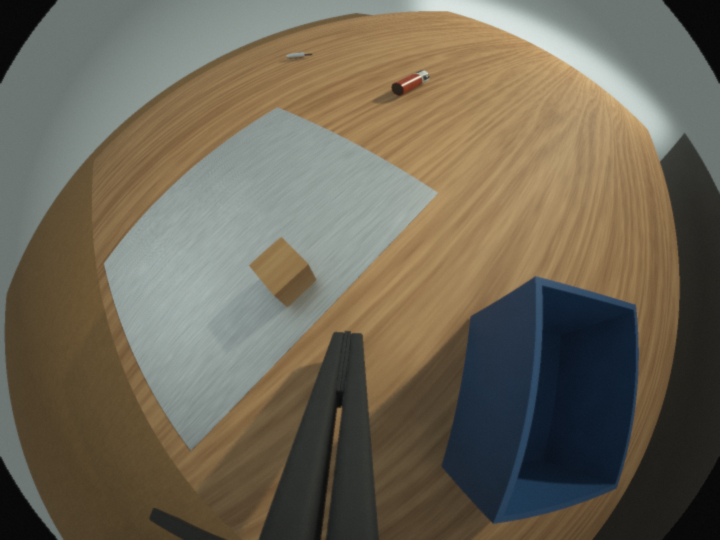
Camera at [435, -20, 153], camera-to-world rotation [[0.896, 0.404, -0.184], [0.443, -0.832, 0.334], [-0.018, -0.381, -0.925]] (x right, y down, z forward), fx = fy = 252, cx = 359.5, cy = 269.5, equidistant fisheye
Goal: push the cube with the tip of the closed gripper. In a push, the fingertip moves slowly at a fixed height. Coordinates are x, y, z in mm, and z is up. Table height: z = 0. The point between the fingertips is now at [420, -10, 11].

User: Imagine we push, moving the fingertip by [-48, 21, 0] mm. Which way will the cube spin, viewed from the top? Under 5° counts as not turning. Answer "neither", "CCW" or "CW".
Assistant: CCW

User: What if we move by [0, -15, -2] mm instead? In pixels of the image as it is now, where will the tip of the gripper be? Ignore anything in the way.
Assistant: [336, 364]
